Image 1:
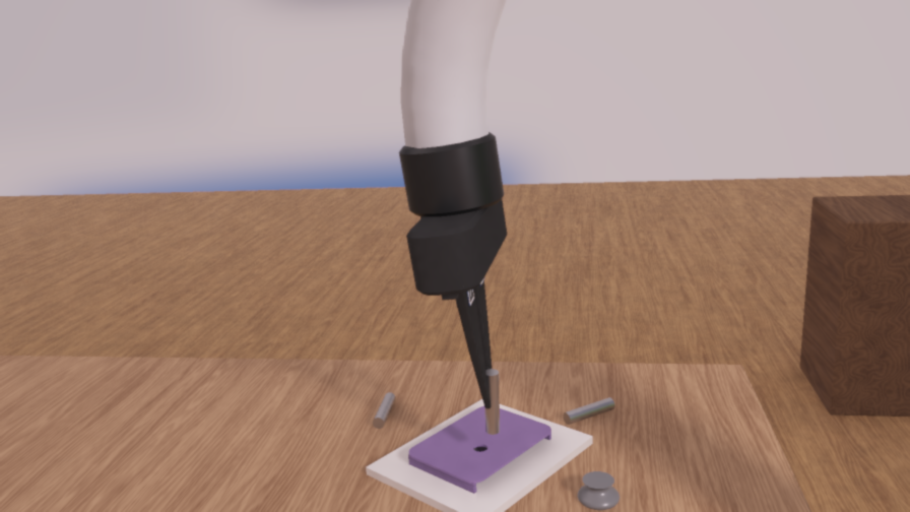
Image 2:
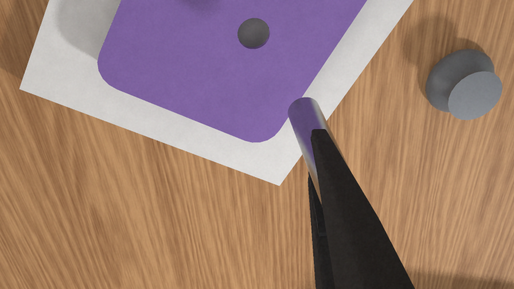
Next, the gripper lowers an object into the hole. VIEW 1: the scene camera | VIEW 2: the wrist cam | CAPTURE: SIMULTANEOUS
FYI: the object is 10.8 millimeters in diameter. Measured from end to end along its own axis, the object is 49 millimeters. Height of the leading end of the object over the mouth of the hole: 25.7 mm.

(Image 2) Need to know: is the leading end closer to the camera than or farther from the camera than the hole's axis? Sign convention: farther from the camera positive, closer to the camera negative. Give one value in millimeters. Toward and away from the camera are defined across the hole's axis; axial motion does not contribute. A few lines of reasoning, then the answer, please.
Image 2: leading end at (303, 111), hole at (253, 33)
Image 1: leading end at (492, 430), hole at (480, 448)
Let g be the gap along the axis, d the offset away from image 2's camera, and s the offset to the right in image 2
s ≈ 6.9 mm
In image 2 it looks 29.0 mm out along the axis: 0.38 g + 0.92 d - 0.05 s = 29.0
In image 1 it looks 12.2 mm out along the axis: 0.87 g - 0.5 d + 0.07 s = 12.2
Solving: g = 25.7 mm, d = 21.3 mm
=> 21.3

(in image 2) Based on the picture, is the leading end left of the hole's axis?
No
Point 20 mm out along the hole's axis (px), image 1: (479, 425)
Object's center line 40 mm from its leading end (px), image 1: (491, 383)
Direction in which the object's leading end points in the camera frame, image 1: [0.03, 0.95, 0.32]
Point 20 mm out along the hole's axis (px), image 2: (261, 57)
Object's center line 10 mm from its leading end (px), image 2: (310, 128)
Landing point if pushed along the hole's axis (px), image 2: (289, 76)
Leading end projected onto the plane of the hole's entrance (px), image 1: (494, 460)
